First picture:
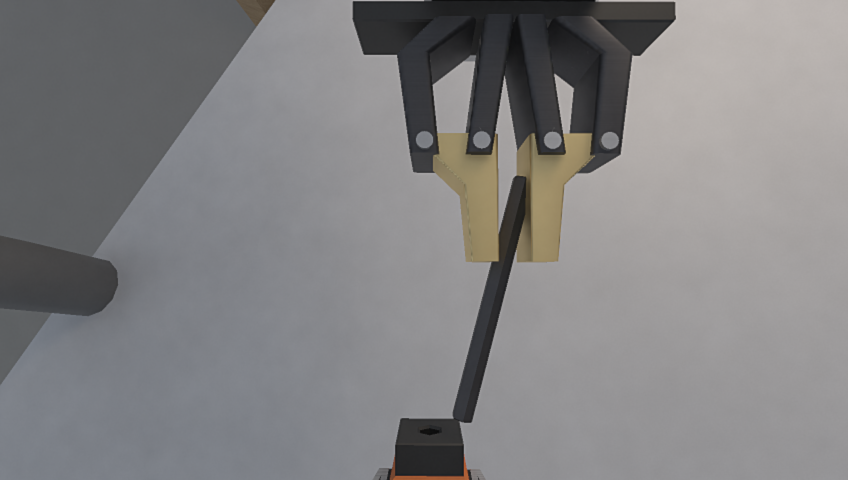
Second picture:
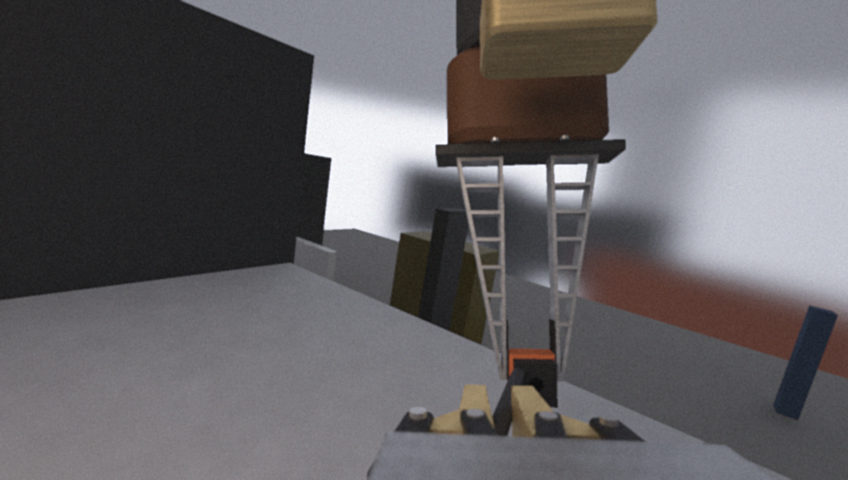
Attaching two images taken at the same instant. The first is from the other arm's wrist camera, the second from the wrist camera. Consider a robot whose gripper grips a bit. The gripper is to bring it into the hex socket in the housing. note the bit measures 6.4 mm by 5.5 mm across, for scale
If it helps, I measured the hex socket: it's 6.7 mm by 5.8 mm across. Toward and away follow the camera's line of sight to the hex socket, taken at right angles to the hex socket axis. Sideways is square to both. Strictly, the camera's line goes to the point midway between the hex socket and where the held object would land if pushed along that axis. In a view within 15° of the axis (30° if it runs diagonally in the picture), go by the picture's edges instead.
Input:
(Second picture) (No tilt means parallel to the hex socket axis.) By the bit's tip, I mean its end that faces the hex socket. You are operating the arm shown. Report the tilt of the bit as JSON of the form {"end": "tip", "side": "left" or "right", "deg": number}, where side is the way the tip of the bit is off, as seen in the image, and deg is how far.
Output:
{"end": "tip", "side": "right", "deg": 12.2}

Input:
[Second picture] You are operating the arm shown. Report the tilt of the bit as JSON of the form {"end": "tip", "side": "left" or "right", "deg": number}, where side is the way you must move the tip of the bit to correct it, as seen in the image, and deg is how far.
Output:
{"end": "tip", "side": "left", "deg": 12.2}

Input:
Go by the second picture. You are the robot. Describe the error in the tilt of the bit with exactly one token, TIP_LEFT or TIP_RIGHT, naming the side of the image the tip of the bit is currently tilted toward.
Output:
TIP_RIGHT

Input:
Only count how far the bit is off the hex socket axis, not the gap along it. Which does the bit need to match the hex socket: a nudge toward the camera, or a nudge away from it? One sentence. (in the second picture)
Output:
It needs a nudge away from the camera.

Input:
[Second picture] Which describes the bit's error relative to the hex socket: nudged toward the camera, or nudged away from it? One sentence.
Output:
It's nudged toward the camera.

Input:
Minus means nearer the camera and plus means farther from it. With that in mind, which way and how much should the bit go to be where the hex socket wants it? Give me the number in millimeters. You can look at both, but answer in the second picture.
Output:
+10.4 mm

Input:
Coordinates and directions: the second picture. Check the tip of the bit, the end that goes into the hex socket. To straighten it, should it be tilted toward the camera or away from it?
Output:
Toward the camera

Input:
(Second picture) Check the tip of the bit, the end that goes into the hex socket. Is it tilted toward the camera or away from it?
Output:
Away from it

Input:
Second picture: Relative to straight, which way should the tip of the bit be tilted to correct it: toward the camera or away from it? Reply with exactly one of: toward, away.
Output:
toward

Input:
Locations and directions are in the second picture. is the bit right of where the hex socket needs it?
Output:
no
